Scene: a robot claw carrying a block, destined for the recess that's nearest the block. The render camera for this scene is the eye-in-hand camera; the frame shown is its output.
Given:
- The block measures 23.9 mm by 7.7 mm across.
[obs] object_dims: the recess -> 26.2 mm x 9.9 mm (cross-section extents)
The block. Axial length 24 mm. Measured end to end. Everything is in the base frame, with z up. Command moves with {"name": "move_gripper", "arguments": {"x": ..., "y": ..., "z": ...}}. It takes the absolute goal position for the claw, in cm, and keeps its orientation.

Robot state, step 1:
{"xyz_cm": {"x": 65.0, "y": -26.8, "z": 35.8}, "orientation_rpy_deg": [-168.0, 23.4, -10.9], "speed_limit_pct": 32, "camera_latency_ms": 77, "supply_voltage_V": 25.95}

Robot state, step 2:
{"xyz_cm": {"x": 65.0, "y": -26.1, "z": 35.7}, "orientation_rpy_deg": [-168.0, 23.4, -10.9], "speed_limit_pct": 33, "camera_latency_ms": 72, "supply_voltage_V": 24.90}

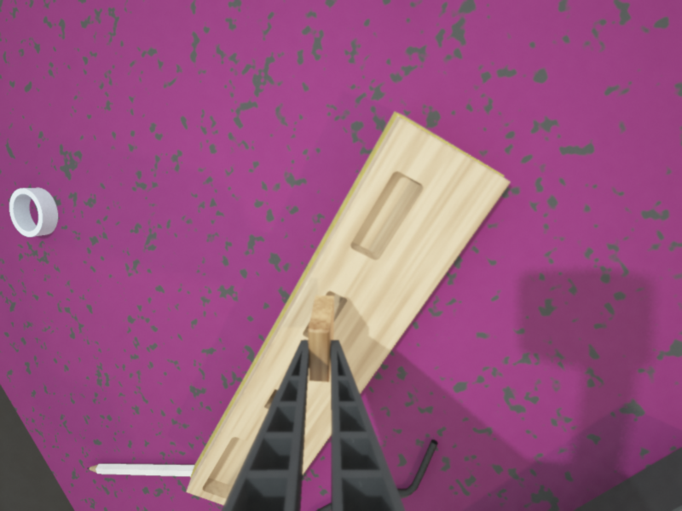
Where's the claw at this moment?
{"x": 65.0, "y": -26.1, "z": 35.7}
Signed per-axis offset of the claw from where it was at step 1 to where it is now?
{"x": 0.0, "y": 0.7, "z": -0.1}
